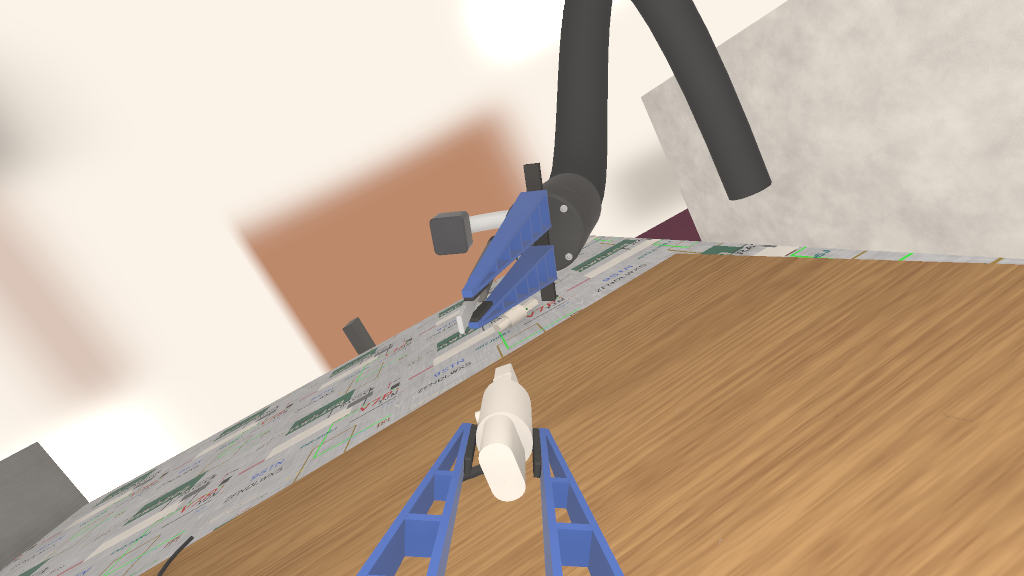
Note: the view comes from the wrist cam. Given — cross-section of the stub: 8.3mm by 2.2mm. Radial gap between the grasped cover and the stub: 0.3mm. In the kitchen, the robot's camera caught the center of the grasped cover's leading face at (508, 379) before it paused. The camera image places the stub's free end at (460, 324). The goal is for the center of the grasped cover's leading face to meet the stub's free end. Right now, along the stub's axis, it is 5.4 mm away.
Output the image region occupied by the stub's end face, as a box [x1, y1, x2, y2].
[456, 316, 464, 333]

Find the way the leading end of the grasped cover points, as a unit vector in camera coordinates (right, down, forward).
[0.01, -0.22, 0.98]

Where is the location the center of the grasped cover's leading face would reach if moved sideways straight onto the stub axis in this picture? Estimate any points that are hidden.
(457, 330)

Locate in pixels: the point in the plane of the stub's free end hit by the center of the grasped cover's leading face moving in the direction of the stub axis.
(509, 372)

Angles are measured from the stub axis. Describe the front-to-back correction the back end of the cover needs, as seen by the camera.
Leaning away from the camera

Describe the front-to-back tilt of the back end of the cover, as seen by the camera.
Leaning toward the camera

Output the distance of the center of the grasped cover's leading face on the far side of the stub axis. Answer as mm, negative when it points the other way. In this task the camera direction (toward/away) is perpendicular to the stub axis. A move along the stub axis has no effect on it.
15.2

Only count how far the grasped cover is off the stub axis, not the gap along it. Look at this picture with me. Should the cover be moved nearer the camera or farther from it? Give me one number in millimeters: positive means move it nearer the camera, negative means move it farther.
+15.2 mm

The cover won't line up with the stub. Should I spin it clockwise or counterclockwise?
Spin it 12° clockwise.

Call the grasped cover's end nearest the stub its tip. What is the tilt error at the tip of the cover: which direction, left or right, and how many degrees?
Left, 2°

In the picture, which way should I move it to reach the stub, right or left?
left

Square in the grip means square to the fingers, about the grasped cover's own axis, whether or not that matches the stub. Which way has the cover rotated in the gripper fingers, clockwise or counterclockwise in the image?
Counterclockwise
